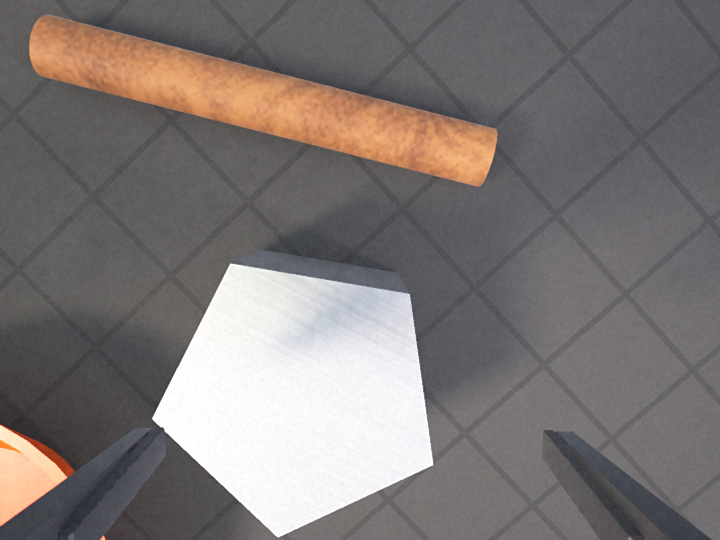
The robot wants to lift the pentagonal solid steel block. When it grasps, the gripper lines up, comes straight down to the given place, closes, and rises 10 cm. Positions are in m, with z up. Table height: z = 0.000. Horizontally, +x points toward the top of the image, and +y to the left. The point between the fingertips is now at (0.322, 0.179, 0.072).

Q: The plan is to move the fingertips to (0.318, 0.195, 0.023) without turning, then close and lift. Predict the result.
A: It's held firmly, and lifts cleanly.

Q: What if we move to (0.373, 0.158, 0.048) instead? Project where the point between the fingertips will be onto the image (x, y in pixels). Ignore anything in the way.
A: (442, 190)

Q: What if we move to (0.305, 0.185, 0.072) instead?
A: (326, 517)

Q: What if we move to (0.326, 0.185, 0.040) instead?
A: (333, 373)
